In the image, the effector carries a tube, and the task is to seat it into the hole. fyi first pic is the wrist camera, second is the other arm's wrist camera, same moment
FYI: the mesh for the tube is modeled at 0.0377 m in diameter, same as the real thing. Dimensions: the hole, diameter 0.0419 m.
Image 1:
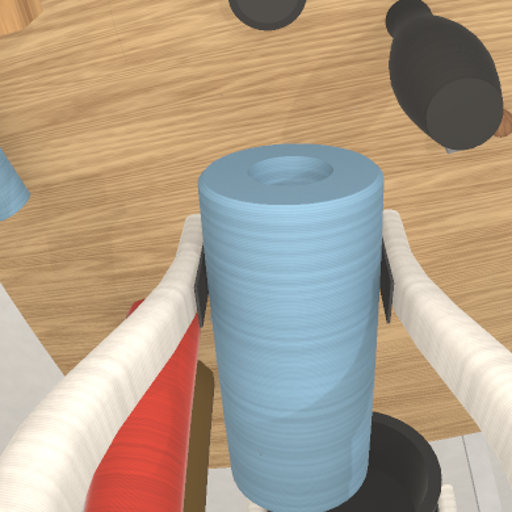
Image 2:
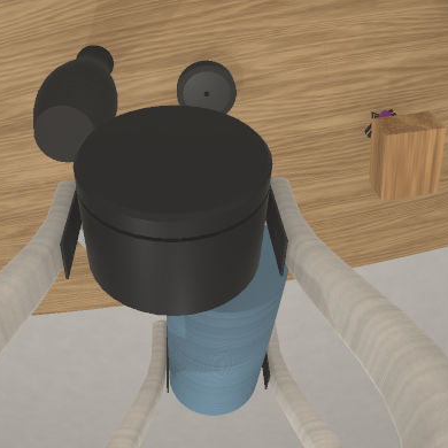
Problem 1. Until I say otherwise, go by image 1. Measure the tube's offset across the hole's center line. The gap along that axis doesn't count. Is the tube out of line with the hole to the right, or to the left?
left
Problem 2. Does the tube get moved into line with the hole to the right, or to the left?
right
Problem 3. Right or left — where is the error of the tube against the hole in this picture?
Left
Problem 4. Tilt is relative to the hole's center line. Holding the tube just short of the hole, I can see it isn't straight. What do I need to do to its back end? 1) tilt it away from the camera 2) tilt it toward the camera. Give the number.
2
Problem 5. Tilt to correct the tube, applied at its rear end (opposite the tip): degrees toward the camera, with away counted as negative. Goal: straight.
7°
